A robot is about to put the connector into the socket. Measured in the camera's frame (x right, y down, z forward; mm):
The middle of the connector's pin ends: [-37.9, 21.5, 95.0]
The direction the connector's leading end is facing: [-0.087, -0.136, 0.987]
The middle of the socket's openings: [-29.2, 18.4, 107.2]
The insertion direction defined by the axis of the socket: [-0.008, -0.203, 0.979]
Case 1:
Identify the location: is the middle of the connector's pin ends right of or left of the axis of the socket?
Left
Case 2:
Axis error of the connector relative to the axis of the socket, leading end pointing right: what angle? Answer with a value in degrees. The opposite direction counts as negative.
-5
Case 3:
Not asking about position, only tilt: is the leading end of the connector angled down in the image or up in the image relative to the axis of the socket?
Down
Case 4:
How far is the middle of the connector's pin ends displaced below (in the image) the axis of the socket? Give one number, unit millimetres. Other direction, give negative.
+0.6
